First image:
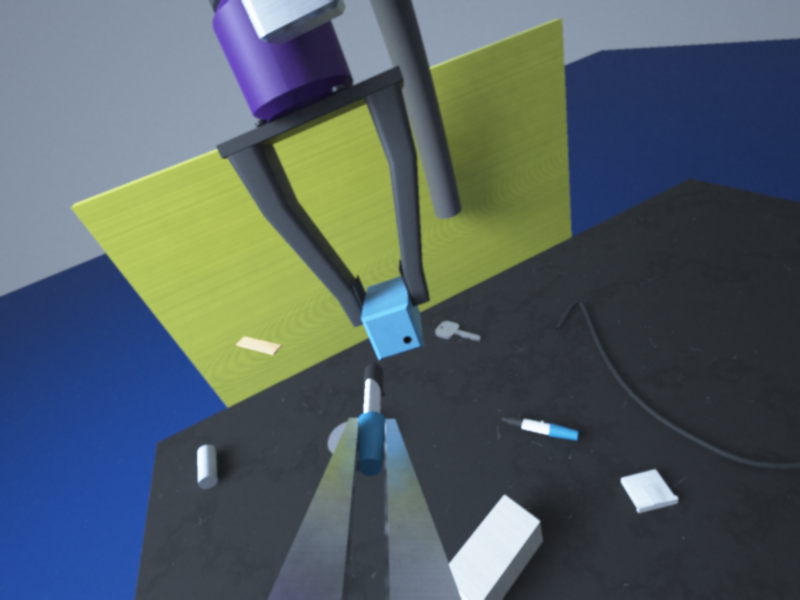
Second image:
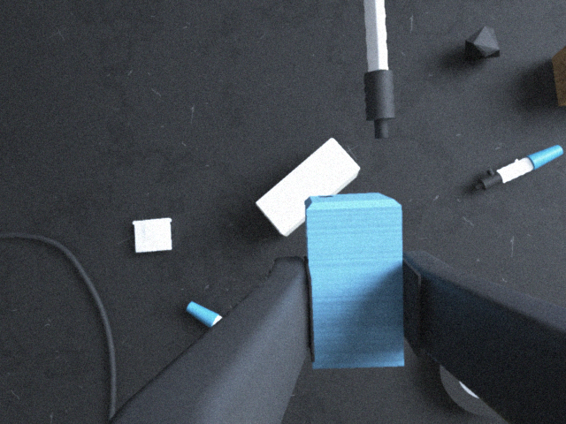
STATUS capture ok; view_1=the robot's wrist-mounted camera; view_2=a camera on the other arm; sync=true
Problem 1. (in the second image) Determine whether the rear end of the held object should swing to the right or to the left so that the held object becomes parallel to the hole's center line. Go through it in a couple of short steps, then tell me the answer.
Leading end at (381, 138)
30 mm back along its center line: (375, 24)
If it were straight, that would be at (379, 24)
The difference has a component of 4.3 px to the left
At about 3.86 px/mm, that's 4.3 / 3.86 = 1.1 mm
Its rear end leans asin(1.1 / 30) = 2° that way, so its leading end points to the right
So: right
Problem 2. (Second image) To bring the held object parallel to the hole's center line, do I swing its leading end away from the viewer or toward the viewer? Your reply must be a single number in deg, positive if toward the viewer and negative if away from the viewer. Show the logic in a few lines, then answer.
Leading end at (381, 138)
30 mm back along its center line: (375, 24)
If it were straight, that would be at (379, 24)
The difference has a component of 0.1 px away from the viewer
At about 1.1 px/mm, that's 0.1 / 1.1 = 0.1 mm
Its rear end leans asin(0.1 / 30) = 0° that way
So: 0
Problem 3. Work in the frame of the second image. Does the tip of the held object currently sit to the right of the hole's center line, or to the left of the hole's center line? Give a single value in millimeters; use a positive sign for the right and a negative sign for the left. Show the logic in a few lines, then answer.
Leading end at (381, 138), hole at (326, 196)
Gap along the axis ≈ 15.4 mm
Pushed straight in, it lands at (382, 194)
Its miss has a component of 56.8 px to the right
Scale that way ≈ 3.63 px/mm
Offset = 56.8 / 3.63 = 15.6 mm
So: 15.6
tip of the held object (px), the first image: (374, 365)
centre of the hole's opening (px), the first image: (407, 340)
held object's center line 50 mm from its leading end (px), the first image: (371, 445)
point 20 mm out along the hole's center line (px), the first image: (408, 362)
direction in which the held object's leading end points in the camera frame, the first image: [-0.02, -0.37, 0.93]
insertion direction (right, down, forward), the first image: [0.01, -0.38, 0.93]
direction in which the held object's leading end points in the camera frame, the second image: [0.08, 0.99, 0.11]
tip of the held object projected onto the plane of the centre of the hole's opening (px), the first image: (375, 348)
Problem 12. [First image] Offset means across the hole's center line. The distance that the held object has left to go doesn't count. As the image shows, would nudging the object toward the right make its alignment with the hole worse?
No
